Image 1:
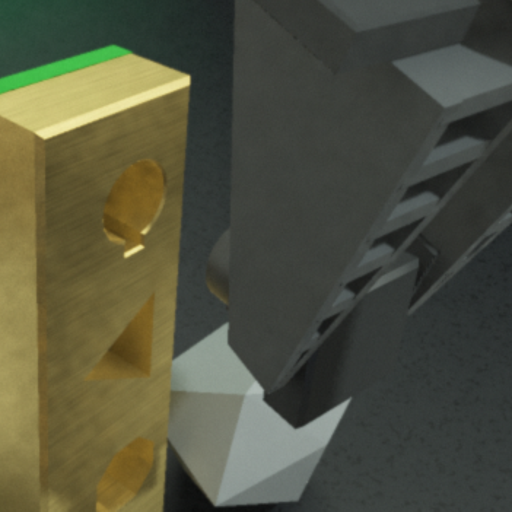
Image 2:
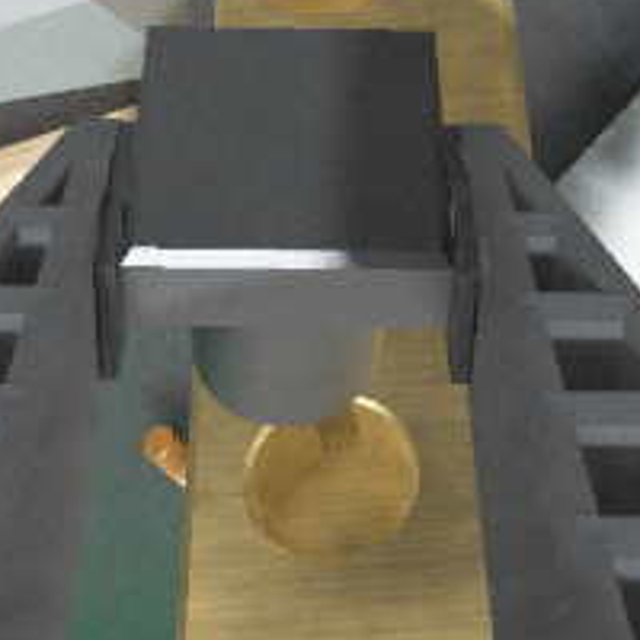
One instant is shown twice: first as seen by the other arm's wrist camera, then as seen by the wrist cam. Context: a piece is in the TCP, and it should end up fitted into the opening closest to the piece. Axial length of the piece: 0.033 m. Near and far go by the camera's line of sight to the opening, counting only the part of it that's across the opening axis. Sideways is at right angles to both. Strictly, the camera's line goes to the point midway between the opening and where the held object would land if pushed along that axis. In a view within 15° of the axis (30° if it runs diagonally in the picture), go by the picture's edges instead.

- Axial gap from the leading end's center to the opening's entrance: 30 mm
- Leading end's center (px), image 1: (241, 255)
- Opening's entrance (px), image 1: (136, 202)
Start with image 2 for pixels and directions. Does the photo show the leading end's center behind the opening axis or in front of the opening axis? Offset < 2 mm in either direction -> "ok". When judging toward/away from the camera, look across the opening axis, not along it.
ok
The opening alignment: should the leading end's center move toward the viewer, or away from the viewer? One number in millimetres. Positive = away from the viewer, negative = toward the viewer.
0
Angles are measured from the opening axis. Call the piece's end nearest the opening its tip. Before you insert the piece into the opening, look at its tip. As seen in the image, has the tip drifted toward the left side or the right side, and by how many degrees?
The left side, 10 degrees
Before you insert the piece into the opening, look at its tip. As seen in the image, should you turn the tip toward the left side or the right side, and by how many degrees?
The right side, 10 degrees
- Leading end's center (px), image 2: (286, 341)
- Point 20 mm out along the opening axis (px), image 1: (203, 236)
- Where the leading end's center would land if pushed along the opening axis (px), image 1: (136, 201)
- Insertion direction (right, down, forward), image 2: [0.15, 0.69, 0.71]
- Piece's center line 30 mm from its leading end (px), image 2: (289, 154)
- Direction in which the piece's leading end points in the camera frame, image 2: [-0.02, 0.72, 0.69]
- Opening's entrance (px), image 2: (330, 474)
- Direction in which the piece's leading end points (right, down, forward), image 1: [-0.63, -0.39, 0.67]
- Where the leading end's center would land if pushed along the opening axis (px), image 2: (330, 475)
